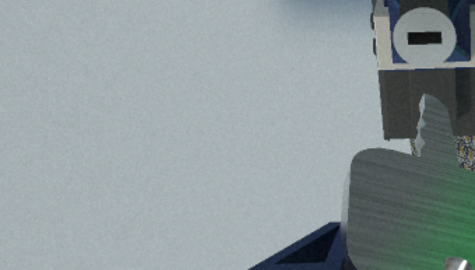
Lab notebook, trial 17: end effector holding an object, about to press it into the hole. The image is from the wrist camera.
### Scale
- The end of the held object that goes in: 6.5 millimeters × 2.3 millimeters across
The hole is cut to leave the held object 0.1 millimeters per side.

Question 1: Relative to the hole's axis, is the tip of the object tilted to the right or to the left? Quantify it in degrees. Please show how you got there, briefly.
Tip at (426, 100)
30 mm back along its center line: (442, 207)
If it were straight, that would be at (427, 197)
The difference has a component of 15.6 px to the right
At about 7.38 px/mm, that's 15.6 / 7.38 = 2.1 mm
Its rear end leans asin(2.1 / 30) = 4° that way, so its tip points to the left
=> 4° left
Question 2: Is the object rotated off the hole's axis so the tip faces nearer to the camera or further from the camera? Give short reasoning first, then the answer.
If it were straight, the object would be seen about 26° from end-on
It's seen about 30° from end-on
Its rear end leans 30 - 26 = 4° further from the camera, so its tip points nearer to the camera
=> Nearer
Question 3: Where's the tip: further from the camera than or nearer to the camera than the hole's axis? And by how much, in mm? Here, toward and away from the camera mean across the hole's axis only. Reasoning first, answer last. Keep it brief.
Tip at (426, 100), hole at (424, 38)
Gap along the axis ≈ 15.8 mm
Pushed straight in, it lands at (426, 66)
Its miss has a component of 27.9 px further from the camera
Scale that way ≈ 4.67 px/mm
Offset = 27.9 / 4.67 = 6.0 mm
=> 6.0 mm further
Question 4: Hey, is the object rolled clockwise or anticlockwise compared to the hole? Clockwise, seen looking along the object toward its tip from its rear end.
Clockwise
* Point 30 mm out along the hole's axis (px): (424, 105)
